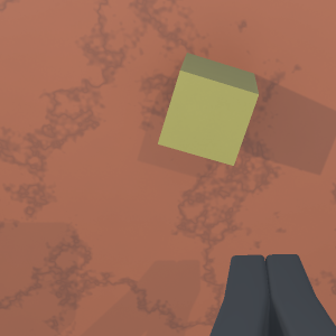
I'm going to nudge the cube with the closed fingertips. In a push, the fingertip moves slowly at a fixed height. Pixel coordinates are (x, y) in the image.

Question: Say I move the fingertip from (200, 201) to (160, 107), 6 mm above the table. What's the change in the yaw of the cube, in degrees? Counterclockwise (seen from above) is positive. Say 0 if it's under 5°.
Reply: -32
